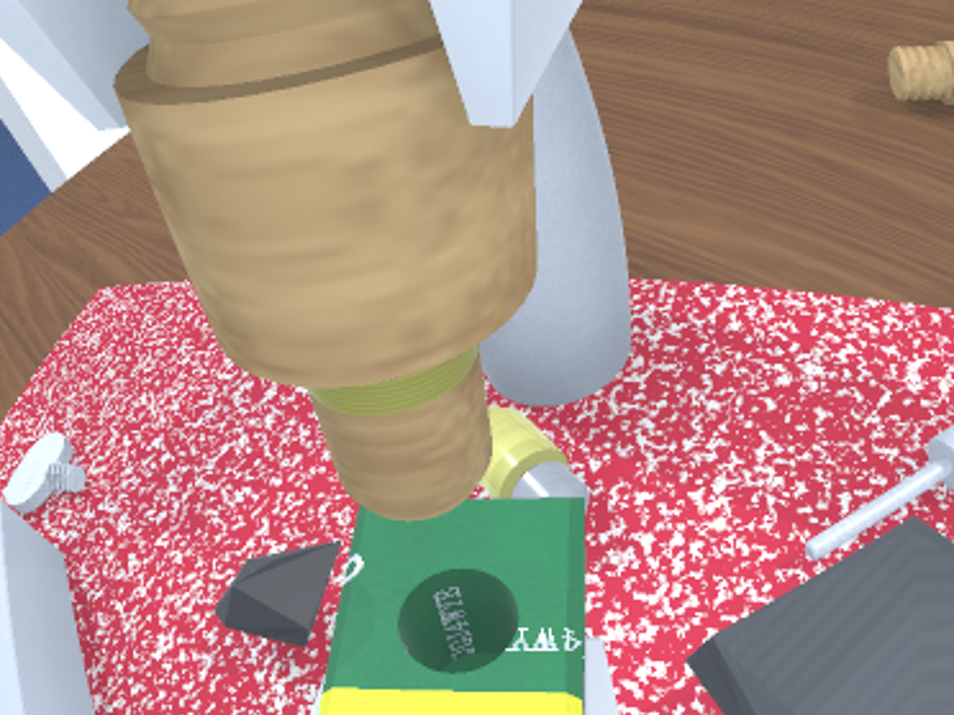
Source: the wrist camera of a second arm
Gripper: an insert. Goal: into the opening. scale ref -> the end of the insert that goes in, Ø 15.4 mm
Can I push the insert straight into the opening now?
Yes. It's lined up and straight, so guide it straight in.

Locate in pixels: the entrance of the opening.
(457, 618)

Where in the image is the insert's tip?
(418, 468)

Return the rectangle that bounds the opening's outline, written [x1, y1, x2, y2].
[397, 568, 518, 673]

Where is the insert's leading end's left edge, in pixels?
(354, 485)

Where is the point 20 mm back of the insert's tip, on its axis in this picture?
(379, 308)

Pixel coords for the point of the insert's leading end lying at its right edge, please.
(481, 452)

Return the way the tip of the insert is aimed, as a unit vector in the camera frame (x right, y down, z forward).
[0.03, 0.58, 0.81]

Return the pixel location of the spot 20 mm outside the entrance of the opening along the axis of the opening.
(432, 523)

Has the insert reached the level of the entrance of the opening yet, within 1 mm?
no

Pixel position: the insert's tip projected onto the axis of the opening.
(418, 468)

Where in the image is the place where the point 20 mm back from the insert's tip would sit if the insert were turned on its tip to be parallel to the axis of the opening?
(379, 308)

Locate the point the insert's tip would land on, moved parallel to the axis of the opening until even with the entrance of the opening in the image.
(457, 618)
